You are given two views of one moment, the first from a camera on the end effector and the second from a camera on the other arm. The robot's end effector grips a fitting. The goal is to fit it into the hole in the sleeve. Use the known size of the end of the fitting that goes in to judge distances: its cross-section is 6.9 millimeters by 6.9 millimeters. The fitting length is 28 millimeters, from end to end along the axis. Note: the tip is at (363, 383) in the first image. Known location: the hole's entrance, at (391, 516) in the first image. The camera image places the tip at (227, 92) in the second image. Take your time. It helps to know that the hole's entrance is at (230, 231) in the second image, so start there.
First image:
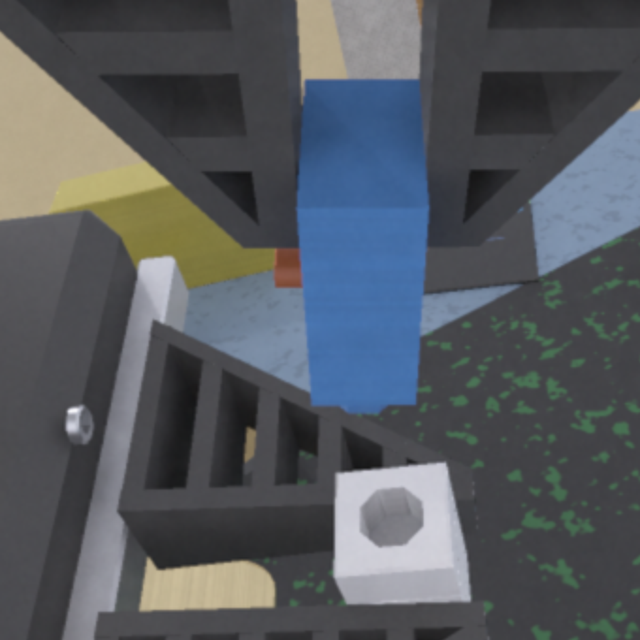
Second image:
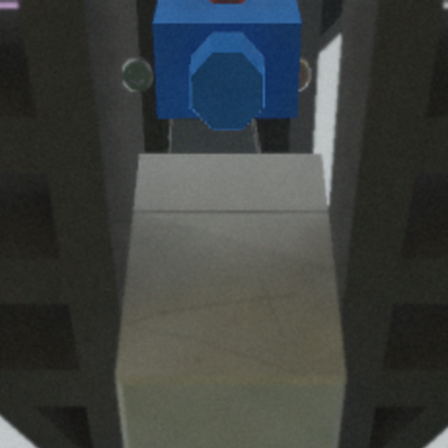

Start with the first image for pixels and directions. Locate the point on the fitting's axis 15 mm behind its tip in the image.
(362, 269)
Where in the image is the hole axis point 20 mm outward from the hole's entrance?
(356, 414)
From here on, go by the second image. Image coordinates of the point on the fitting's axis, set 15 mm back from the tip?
(227, 48)
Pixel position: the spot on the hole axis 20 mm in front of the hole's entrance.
(230, 100)
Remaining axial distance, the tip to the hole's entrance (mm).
24.3 mm
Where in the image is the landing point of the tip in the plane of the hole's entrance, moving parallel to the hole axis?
(226, 248)
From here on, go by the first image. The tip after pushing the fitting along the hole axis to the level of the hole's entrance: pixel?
(403, 512)
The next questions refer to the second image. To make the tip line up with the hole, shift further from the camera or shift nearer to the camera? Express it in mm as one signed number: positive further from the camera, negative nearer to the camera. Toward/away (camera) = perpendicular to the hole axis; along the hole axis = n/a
-1.4
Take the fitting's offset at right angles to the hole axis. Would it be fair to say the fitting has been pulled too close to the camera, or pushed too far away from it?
pushed
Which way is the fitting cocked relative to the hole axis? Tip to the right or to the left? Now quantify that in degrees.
0°
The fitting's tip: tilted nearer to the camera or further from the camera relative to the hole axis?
nearer
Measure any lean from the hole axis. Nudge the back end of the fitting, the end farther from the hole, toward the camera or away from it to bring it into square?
Toward the camera
